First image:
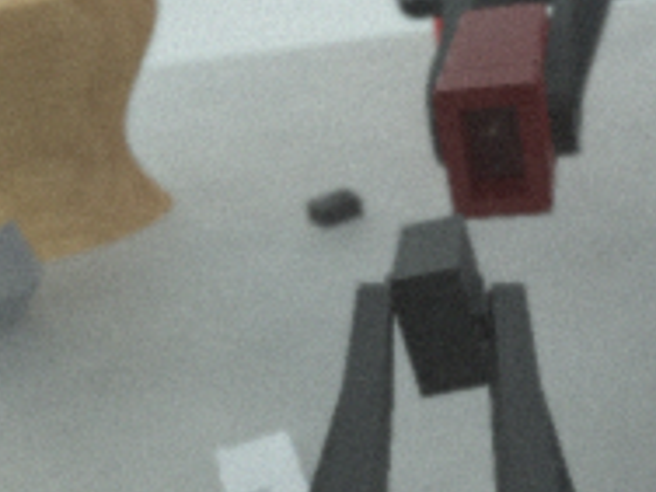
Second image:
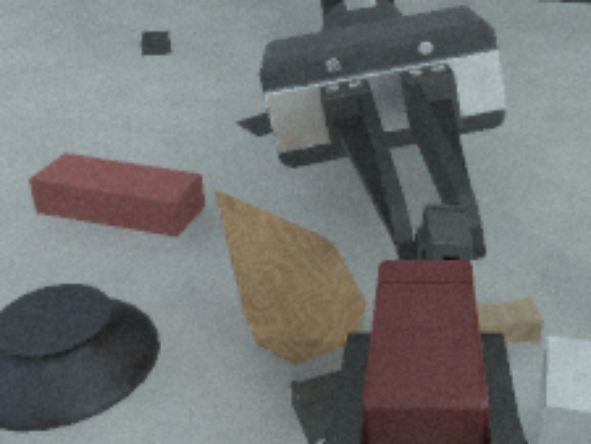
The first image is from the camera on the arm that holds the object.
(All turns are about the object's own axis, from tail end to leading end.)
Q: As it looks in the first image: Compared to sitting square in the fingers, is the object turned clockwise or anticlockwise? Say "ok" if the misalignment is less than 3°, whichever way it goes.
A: Anticlockwise
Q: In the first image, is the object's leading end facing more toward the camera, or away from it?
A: Away
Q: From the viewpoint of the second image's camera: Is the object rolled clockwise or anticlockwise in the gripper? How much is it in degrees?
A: 15° clockwise
